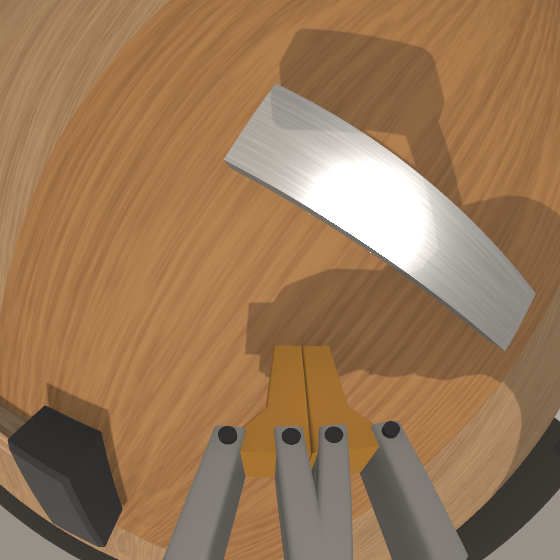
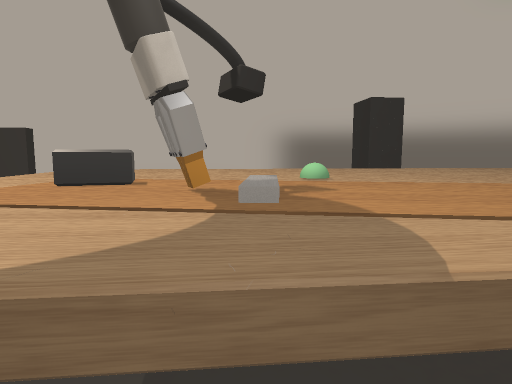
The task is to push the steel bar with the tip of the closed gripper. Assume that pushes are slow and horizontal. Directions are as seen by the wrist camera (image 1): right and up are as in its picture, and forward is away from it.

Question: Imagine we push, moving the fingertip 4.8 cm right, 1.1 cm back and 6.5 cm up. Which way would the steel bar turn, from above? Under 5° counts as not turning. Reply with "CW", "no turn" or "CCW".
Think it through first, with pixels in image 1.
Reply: The push goes from [299, 365] to [435, 183].
In image 1, it goes mostly up.
The center of mass is at [420, 234].
The push's line passes left of the center of mass.
Pushing up, left of the center of mass, turns it clockwise.
Answer: CW
